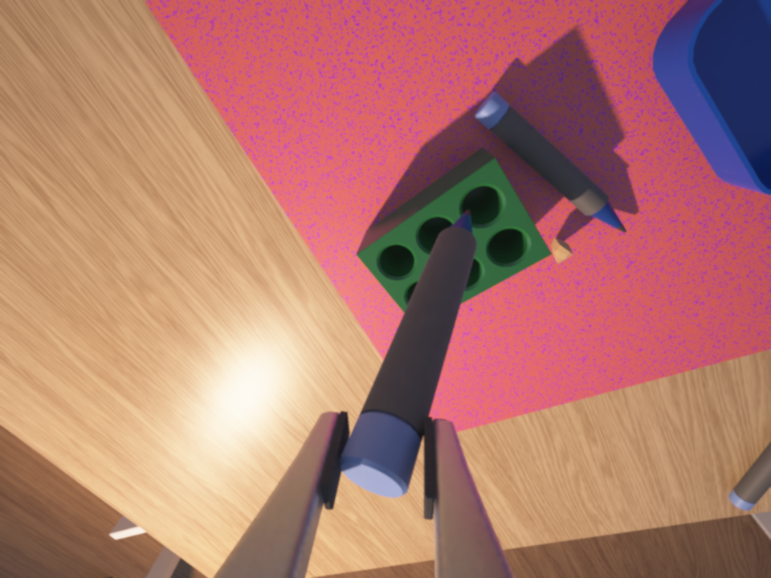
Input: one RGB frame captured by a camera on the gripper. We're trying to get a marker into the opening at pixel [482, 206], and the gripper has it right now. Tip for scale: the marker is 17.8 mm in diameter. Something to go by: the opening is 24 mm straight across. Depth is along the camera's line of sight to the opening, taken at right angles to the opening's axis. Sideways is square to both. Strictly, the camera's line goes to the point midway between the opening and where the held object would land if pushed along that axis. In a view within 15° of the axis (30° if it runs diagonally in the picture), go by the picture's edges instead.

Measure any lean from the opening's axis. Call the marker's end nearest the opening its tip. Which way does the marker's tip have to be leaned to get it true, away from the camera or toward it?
Away

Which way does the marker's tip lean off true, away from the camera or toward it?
Toward

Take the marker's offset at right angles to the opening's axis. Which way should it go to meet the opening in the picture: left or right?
Right

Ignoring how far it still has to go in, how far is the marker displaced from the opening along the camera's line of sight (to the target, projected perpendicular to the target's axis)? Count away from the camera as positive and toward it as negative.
-13.1 mm

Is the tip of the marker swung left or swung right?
It's swung right.

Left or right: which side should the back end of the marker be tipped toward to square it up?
Right
